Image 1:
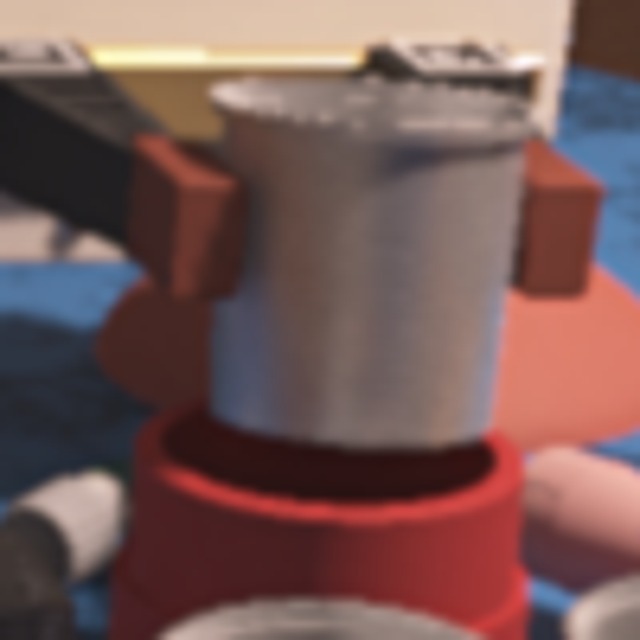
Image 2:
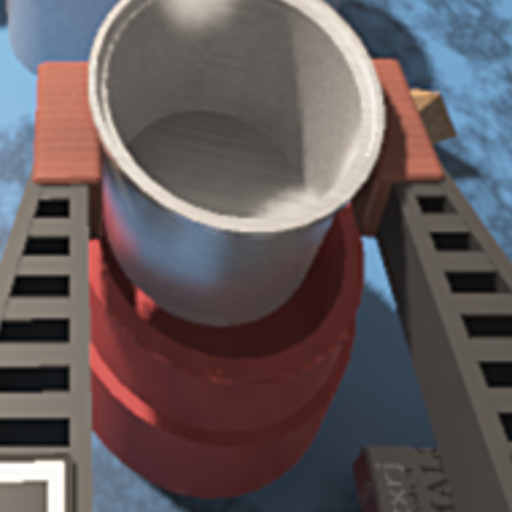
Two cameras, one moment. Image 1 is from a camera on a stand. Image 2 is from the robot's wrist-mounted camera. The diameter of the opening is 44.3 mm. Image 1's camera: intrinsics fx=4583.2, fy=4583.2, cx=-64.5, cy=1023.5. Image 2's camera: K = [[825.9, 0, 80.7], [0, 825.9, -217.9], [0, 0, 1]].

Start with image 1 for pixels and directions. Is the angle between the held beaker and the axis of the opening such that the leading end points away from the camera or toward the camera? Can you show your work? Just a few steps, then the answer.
If it were straight, the held beaker would be seen about 71° from end-on
It's seen about 79° from end-on
Its rear end leans 79 - 71 = 8° away from the camera, so its leading end points toward the camera
=> Toward
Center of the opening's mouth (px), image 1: (329, 449)
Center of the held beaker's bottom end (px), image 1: (350, 414)
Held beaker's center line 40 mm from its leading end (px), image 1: (376, 105)
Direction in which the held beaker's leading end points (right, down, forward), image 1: [-0.05, 0.94, 0.33]
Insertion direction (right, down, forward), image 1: [-0.03, 0.89, 0.45]
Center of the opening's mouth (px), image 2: (218, 220)
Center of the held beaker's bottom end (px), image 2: (208, 206)
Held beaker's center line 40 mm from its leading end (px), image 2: (232, 81)
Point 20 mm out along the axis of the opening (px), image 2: (235, 152)
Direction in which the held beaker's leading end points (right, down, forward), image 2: [0.01, 0.78, 0.63]
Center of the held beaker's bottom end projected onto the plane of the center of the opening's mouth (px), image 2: (204, 221)
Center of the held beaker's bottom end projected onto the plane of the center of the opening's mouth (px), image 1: (347, 447)

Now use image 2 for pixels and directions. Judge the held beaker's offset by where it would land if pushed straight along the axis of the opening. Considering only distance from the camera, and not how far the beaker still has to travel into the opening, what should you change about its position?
Move it farther from the camera
